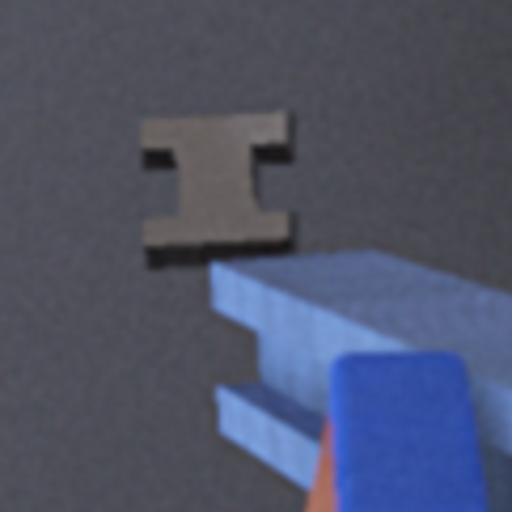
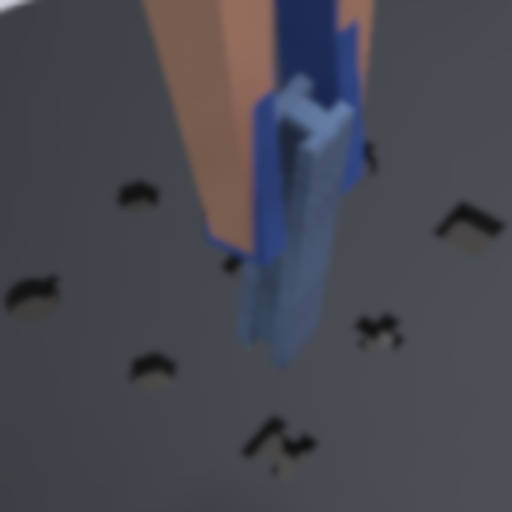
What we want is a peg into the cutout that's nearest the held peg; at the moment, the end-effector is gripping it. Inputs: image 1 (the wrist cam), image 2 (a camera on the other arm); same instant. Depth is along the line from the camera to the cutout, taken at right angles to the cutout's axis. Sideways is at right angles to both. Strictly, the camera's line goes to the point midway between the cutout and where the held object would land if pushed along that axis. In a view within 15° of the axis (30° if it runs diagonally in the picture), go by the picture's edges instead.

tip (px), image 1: [294, 338]
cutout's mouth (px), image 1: [220, 191]
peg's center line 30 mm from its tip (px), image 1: [477, 425]
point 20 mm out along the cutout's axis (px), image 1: [256, 288]
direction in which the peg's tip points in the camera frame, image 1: [-0.23, 0.04, 0.97]
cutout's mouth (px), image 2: [279, 447]
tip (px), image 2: [276, 335]
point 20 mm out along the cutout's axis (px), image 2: [278, 372]
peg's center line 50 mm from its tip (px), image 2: [299, 160]
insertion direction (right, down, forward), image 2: [-0.05, 0.60, 0.80]
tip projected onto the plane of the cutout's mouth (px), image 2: [278, 451]
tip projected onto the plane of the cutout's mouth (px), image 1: [233, 185]
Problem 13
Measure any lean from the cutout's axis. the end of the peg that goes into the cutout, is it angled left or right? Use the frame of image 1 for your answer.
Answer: left
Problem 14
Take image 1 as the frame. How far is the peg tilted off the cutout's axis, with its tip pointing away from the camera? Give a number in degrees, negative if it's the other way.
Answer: 7
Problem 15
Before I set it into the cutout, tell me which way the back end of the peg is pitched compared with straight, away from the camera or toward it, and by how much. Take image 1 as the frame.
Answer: Toward the camera by 7°
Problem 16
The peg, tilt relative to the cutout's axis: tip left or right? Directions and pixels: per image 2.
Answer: left
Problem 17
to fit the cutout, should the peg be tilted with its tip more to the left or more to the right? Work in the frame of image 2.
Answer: right
